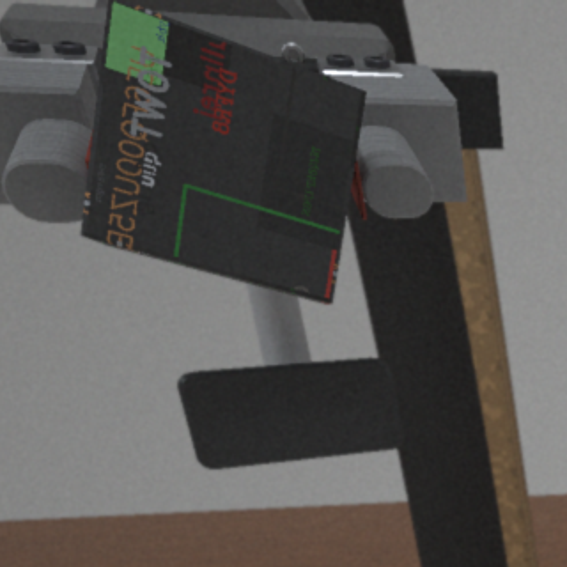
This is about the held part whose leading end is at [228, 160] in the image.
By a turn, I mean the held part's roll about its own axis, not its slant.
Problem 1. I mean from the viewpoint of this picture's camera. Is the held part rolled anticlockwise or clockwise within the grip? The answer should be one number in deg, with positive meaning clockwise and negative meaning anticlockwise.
19.3
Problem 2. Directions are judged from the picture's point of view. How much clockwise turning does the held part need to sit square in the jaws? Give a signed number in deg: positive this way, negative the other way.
-19.3
